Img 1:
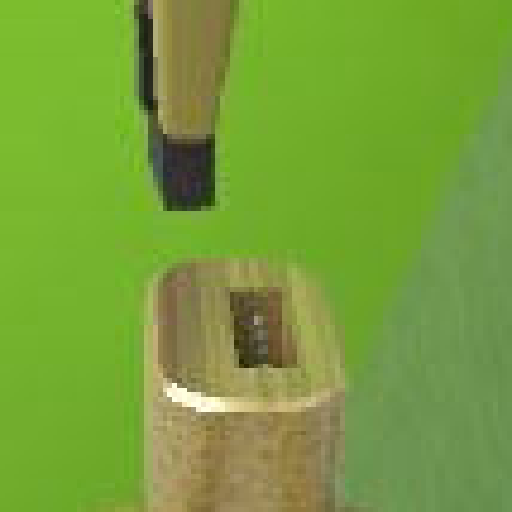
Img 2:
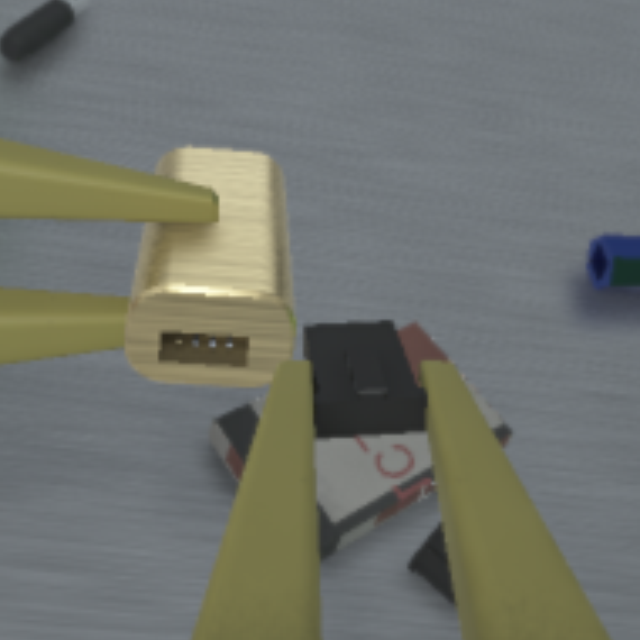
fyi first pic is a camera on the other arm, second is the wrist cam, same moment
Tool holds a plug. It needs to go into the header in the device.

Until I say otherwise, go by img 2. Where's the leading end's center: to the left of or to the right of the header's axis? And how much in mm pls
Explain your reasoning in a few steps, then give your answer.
Leading end at [347, 336], header at [204, 349]
Gap along the axis ≈ 4.1 mm
Pushed straight in, it lands at [345, 320]
Its miss has a component of 142.4 px to the right
Scale that way ≈ 6.71 px/mm
Offset = 142.4 / 6.71 = 21.2 mm
Answer: Right, 21.2 mm

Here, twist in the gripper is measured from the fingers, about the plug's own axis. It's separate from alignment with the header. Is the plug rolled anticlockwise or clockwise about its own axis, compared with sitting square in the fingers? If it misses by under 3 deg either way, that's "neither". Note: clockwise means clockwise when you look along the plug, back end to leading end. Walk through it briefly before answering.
Across its leading end, its midline runs from [303, 338] to [391, 334]
Square in the fingers, that would run from [303, 338] to [391, 334]
So it's rolled about 0°
Answer: neither

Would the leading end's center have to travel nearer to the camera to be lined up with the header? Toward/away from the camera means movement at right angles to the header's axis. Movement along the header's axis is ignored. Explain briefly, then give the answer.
Img 2: leading end at [347, 336], header at [204, 349]
Img 1: leading end at [180, 185], header at [262, 328]
Let g be the gap along the axis, d the offset away from img 2's camera, and s the offset to the right in img 2
s ≈ 21.2 mm
In img 2 it looks -2.7 mm out along the axis: 0.56 g + 0.82 d - 0.1 s = -2.7
In img 1 it looks 13.7 mm out along the axis: 0.85 g + 0.13 d + 0.51 s = 13.7
Solving: g = 3.9 mm, d = -3.4 mm
Answer: No

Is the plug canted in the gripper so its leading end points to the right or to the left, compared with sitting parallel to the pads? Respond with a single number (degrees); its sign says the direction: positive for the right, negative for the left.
-6

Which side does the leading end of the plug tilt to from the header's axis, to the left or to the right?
Left

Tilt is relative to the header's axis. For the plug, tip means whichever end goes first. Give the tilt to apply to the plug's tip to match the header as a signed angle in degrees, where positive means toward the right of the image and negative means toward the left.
+4°
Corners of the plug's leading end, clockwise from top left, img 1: [148, 163], [196, 160], [215, 209], [164, 213]
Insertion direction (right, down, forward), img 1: [0.00, 0.92, 0.39]
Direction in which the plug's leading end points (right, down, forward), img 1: [0.03, 0.94, 0.33]
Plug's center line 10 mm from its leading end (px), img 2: [359, 376]
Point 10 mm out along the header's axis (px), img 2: [201, 390]
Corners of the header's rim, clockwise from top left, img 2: [160, 331], [250, 337], [246, 367], [158, 361]
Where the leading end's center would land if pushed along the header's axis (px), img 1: [180, 221]
